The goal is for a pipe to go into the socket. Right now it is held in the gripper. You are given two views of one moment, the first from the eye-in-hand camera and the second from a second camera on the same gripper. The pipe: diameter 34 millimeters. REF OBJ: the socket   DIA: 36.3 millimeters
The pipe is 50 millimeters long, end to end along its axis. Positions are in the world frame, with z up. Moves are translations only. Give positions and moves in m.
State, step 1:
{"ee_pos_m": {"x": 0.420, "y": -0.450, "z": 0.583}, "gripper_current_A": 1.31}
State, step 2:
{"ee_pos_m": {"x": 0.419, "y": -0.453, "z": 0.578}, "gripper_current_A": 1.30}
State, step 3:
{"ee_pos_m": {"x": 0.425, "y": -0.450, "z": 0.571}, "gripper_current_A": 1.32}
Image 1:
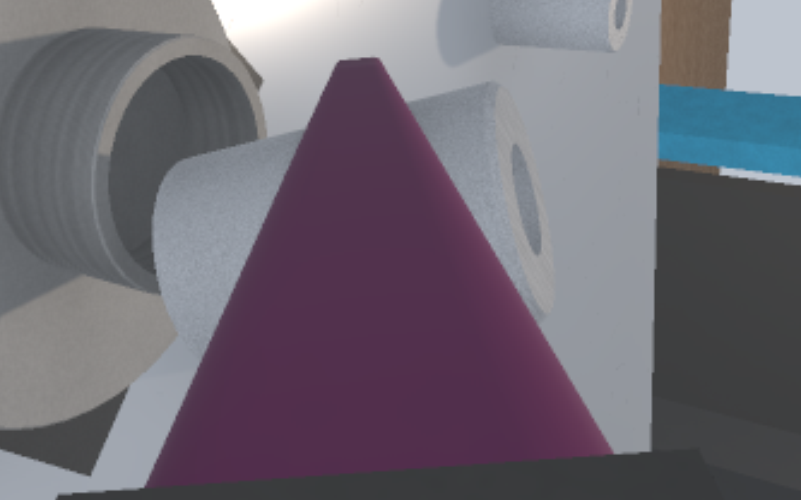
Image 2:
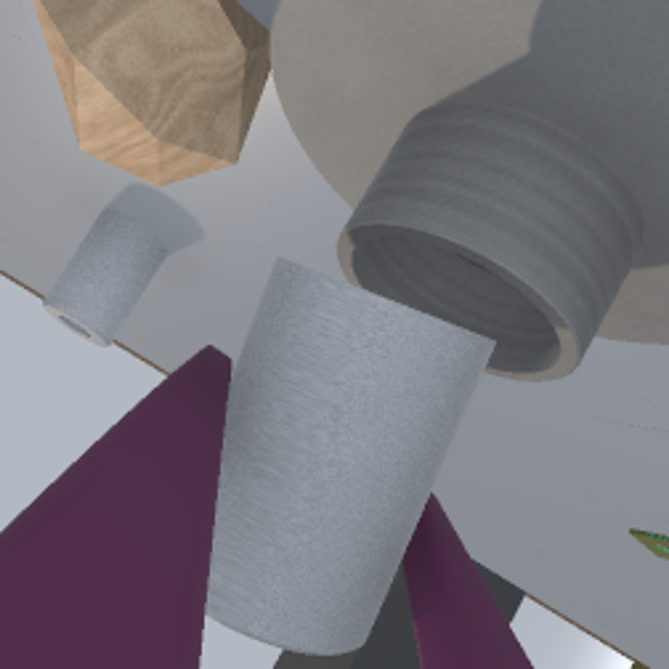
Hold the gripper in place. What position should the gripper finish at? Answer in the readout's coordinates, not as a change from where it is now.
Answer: {"x": 0.425, "y": -0.450, "z": 0.571}
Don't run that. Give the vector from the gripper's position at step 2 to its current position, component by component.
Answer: {"x": 0.006, "y": 0.003, "z": -0.007}
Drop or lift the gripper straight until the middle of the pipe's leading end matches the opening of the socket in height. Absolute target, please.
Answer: {"x": 0.425, "y": -0.450, "z": 0.563}
